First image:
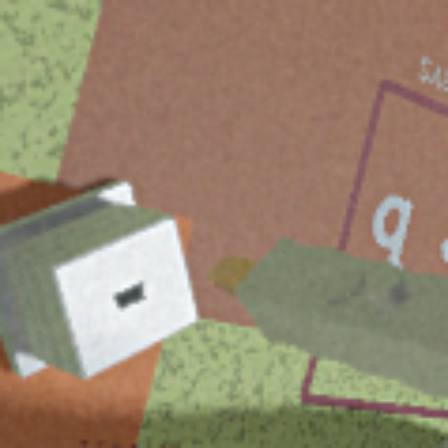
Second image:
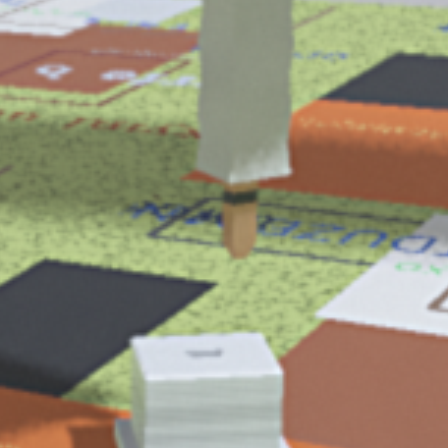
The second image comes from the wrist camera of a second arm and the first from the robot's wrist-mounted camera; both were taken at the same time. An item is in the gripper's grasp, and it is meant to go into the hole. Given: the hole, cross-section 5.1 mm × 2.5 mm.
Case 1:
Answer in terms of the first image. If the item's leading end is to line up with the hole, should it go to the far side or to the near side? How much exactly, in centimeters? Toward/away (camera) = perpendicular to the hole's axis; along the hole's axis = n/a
near side, 0.17 cm
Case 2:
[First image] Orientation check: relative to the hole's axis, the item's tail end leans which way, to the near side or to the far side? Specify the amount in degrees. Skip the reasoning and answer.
0°
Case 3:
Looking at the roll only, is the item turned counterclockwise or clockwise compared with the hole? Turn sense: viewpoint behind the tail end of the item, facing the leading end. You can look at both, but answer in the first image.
counterclockwise
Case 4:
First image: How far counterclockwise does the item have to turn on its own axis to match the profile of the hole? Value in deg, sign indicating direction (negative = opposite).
-21
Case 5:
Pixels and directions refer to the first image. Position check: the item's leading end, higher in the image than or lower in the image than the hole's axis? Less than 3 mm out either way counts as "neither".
higher
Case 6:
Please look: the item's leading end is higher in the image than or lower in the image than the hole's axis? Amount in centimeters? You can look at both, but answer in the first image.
higher, 0.61 cm
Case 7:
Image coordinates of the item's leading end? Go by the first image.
(213, 270)
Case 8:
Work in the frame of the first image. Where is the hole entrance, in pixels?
(130, 296)
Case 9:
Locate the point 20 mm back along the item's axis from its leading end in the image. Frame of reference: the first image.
(324, 302)
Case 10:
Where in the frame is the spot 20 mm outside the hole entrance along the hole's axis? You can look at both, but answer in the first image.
(228, 329)
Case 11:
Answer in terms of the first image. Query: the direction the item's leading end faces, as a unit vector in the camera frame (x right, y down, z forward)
[-0.76, -0.16, 0.63]
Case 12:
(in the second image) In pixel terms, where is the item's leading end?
(240, 257)
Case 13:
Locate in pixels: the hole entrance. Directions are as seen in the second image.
(204, 353)
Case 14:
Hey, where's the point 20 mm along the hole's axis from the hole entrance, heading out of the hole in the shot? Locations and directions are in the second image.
(207, 208)
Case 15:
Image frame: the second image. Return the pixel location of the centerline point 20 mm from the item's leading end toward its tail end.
(244, 108)
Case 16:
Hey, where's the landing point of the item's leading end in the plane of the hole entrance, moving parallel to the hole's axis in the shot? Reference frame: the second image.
(237, 342)
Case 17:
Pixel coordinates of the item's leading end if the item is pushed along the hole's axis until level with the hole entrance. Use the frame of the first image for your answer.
(156, 254)
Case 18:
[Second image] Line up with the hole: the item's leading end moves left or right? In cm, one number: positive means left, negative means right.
0.43
